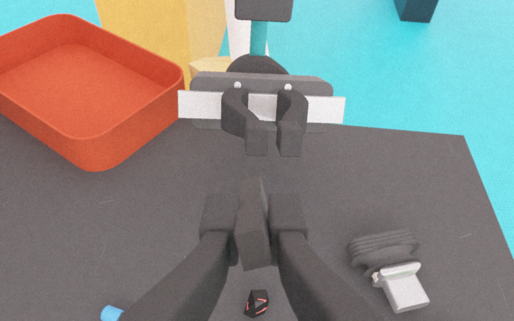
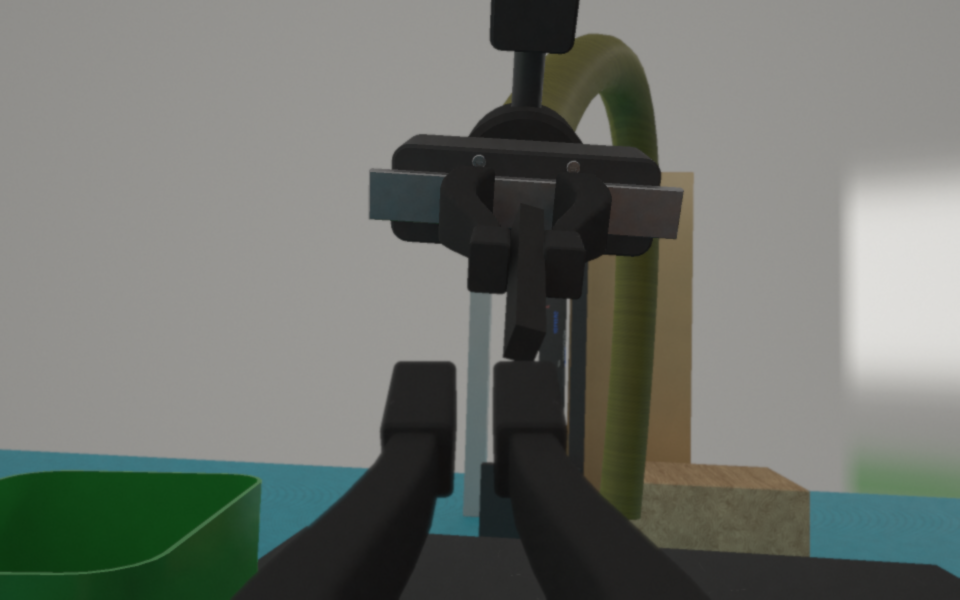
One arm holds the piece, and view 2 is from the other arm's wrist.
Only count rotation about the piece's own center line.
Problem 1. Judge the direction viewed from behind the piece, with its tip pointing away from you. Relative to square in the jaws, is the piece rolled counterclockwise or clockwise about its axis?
Counterclockwise
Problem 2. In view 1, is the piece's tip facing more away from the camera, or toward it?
Away
